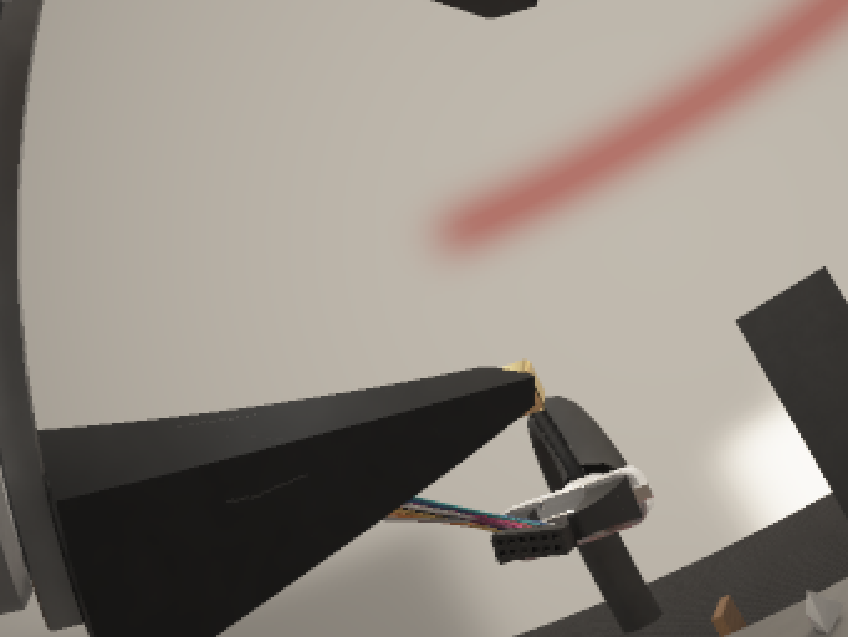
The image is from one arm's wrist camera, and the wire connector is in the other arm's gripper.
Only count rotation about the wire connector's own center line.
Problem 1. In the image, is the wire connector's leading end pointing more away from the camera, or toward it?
toward
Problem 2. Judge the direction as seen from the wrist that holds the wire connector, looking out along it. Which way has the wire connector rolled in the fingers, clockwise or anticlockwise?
anticlockwise
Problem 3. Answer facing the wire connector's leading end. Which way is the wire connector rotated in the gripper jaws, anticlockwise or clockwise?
clockwise
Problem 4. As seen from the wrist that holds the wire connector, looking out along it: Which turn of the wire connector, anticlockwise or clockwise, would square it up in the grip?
clockwise
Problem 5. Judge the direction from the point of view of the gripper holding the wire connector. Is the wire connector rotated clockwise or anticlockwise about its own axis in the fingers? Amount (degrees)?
anticlockwise, 11 degrees
